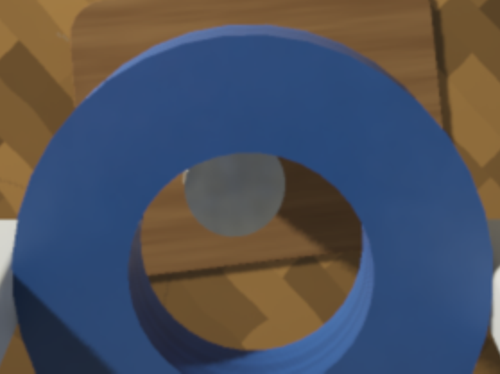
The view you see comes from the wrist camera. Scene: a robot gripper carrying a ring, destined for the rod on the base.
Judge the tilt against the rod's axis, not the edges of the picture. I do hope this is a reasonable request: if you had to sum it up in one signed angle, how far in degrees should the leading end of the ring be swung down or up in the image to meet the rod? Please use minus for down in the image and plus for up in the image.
-5°
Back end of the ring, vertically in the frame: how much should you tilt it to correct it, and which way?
5°, up
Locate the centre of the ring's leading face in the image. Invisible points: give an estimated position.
(251, 240)
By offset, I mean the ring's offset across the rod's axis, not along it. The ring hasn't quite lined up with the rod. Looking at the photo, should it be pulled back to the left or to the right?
It should be pulled back to the right.
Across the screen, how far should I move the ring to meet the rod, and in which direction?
1 mm to the right
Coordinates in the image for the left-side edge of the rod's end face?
(184, 186)
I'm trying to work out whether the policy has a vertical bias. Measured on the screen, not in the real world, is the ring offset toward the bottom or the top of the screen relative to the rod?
Top
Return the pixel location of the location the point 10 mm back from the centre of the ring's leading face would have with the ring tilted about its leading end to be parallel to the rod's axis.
(259, 267)
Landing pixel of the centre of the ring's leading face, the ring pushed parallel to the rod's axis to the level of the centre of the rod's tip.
(229, 171)
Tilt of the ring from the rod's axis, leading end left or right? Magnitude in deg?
7° right
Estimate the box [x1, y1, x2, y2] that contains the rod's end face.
[184, 134, 284, 236]
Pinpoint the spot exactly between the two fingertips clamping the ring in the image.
(250, 245)
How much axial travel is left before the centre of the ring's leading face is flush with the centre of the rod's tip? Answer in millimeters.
Hard to tell from nearly end-on: probably 36 to 52 mm. A side view would settle it.
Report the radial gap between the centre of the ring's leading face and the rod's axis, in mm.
3
